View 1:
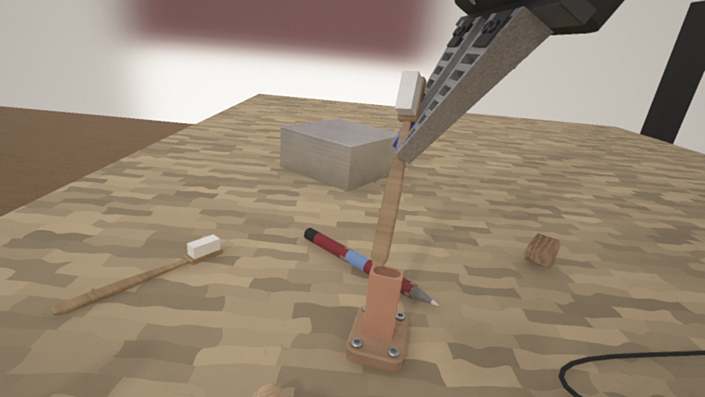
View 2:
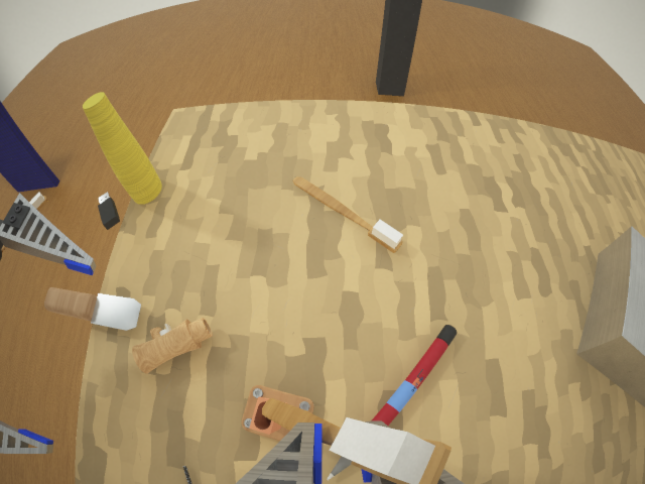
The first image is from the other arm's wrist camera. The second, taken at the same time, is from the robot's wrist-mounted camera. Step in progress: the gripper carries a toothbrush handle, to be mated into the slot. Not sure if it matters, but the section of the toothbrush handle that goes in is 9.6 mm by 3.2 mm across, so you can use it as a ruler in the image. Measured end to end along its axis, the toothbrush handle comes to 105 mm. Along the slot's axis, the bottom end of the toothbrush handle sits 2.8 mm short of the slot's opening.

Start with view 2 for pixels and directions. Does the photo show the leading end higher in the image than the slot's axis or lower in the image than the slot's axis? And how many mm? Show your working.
Leading end at (266, 405), slot at (264, 415)
Gap along the axis ≈ 2.8 mm
Pushed straight in, it lands at (267, 405)
Its miss has a component of 10.0 px toward the top of the picture
Scale that way ≈ 1.98 px/mm
Offset = 10.0 / 1.98 = 5.1 mm
Answer: 5.1 mm higher
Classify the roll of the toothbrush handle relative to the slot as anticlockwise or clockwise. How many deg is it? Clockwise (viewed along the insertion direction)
15° clockwise
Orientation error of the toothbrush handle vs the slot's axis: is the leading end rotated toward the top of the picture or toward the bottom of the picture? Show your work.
Leading end at (266, 405)
50 mm back along its center line: (312, 427)
If it were straight, that would be at (239, 404)
The difference has a component of 19.6 px toward the bottom of the picture
At about 2.91 px/mm, that's 19.6 / 2.91 = 6.7 mm
Its back end leans asin(6.7 / 50) = 8° that way, so its leading end points toward the top of the picture
Answer: up
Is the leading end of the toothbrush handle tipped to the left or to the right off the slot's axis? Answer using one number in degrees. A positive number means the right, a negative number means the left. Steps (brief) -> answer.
Leading end at (266, 405)
50 mm back along its center line: (312, 427)
If it were straight, that would be at (239, 404)
The difference has a component of 71.2 px to the right
At about 3.03 px/mm, that's 71.2 / 3.03 = 23.5 mm
Its back end leans asin(23.5 / 50) = 28° that way, so its leading end points to the left
Answer: -28
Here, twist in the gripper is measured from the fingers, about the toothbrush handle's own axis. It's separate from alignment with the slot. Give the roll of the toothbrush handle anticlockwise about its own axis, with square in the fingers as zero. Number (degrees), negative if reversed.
-31
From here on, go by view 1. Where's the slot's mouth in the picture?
(386, 272)
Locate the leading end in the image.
(377, 265)
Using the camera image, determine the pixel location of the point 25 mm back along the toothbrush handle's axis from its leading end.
(387, 218)
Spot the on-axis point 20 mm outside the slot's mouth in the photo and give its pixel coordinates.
(391, 238)
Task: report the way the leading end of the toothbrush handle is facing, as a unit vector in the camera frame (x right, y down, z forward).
[-0.21, 0.97, -0.11]
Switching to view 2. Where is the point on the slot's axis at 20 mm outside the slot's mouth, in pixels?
(255, 416)
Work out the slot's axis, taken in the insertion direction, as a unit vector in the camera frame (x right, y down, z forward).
[0.00, 0.50, 0.87]
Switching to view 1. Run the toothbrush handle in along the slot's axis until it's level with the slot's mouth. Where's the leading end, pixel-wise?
(377, 269)
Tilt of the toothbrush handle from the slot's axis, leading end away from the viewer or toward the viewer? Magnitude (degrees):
29° toward
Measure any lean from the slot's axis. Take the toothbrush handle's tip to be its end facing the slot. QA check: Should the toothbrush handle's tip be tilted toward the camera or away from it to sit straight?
The tip should be tilted 29° away from the camera.
